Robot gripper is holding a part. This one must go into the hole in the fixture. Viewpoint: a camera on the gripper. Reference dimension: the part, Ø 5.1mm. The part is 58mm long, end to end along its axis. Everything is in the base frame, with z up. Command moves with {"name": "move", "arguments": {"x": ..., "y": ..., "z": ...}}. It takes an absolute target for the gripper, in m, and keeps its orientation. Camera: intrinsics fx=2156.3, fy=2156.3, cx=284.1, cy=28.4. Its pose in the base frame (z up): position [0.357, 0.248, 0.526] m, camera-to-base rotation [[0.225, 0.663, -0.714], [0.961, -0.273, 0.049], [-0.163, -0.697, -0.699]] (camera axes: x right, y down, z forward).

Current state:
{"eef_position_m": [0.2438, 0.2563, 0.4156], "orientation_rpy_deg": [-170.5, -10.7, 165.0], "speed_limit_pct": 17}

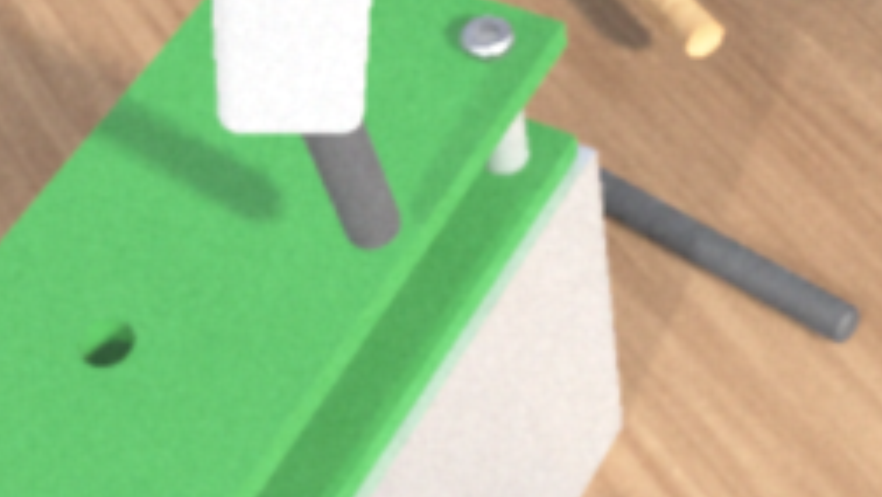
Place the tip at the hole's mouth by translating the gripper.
{"name": "move", "arguments": {"x": 0.2408, "y": 0.2311, "z": 0.4069}}
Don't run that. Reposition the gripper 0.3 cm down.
{"name": "move", "arguments": {"x": 0.2438, "y": 0.2563, "z": 0.4126}}
